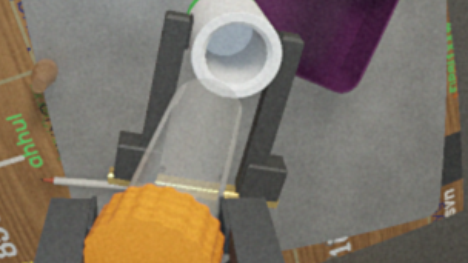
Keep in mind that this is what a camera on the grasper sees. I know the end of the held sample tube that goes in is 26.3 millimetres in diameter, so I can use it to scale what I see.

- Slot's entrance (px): [237, 56]
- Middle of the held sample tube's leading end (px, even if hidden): [206, 110]
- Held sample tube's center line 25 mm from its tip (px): [194, 143]
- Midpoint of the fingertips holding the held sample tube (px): [158, 209]
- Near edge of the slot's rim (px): [228, 27]
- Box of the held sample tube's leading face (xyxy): [175, 80, 238, 138]
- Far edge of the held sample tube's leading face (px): [215, 137]
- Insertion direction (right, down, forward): [0.00, -0.40, 0.91]
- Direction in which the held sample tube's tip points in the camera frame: [0.25, -0.42, 0.87]
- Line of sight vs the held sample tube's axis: 28°
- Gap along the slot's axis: 33.8 mm
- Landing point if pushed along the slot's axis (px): [199, 75]
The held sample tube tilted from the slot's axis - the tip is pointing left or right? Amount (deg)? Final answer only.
14° right
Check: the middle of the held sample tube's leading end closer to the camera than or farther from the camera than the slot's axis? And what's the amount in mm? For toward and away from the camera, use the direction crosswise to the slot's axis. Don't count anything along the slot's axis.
3.3 mm farther
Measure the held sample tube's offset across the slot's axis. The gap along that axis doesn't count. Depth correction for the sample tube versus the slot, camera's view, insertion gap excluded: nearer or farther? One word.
nearer
